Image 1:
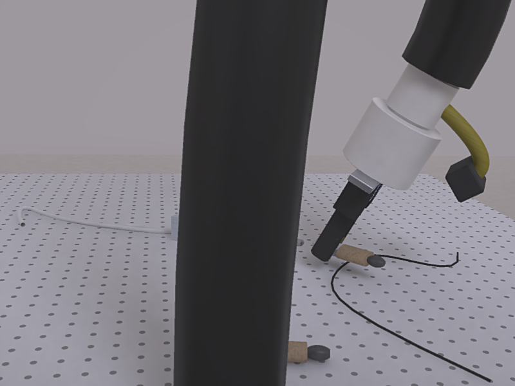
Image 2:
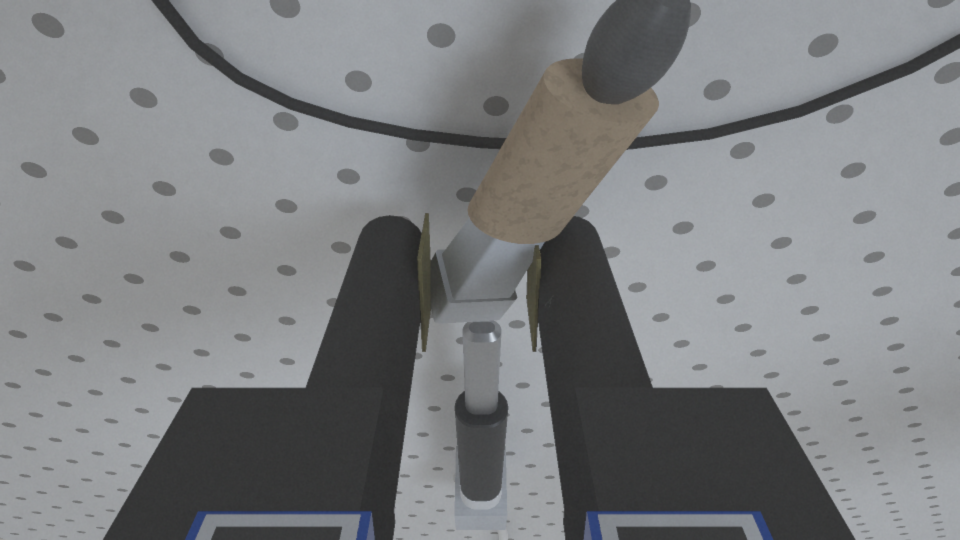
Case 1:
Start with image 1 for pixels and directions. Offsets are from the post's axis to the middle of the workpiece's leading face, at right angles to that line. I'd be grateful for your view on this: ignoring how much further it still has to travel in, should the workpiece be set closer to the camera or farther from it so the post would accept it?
closer
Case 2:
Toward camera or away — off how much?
4 mm away from the camera.
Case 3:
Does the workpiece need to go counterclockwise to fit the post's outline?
No
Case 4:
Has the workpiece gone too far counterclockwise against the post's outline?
Yes
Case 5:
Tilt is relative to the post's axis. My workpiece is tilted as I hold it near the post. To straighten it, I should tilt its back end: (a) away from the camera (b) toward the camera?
a
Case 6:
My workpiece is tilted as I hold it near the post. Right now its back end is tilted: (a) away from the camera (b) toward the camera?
b
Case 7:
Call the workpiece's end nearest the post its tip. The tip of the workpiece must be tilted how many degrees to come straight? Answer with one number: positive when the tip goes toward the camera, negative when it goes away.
+20°
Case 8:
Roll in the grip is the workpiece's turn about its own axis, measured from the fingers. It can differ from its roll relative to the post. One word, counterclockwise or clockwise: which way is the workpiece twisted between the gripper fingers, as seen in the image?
counterclockwise
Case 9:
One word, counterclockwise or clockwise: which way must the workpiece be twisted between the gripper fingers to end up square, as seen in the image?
clockwise
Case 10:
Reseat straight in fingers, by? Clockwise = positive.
+15°
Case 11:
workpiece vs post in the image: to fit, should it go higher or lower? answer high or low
low
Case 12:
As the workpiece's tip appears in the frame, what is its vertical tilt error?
Tip tilted up
